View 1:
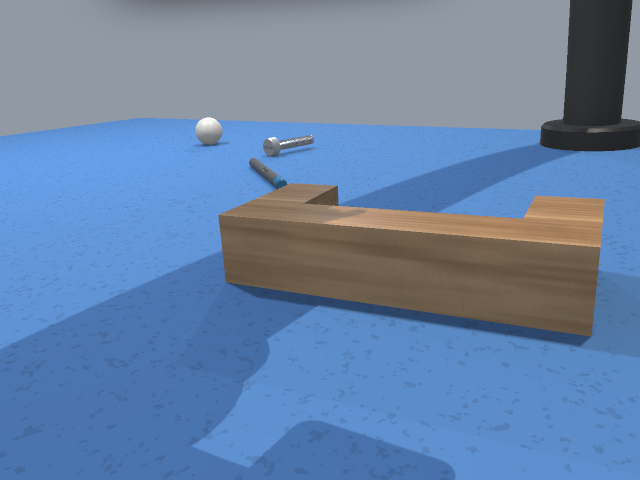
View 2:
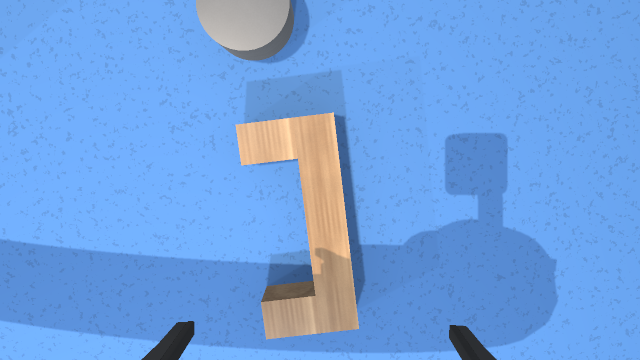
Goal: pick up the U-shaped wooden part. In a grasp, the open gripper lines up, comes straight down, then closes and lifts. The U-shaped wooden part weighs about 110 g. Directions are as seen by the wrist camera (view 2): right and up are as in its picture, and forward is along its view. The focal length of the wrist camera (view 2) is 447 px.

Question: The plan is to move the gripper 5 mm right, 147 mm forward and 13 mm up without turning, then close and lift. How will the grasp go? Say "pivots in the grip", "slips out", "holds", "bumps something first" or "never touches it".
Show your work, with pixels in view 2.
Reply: Open fingertips: (265, 233) and (392, 235)
Their height above the table: 38 mm
Way in: clear.
Between the pads: nothing. They close 7 mm short of it.
Answer: never touches it

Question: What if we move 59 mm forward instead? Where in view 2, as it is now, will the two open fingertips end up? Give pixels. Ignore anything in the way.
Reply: (230, 285) and (411, 287)

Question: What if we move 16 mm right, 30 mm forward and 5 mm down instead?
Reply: (257, 314) and (467, 317)

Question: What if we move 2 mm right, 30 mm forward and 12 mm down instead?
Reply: (221, 332) and (432, 335)

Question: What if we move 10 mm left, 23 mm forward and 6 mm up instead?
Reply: (185, 292) and (404, 295)

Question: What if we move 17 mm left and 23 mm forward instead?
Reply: (168, 307) and (387, 310)

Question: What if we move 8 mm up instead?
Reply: (194, 303) and (448, 306)
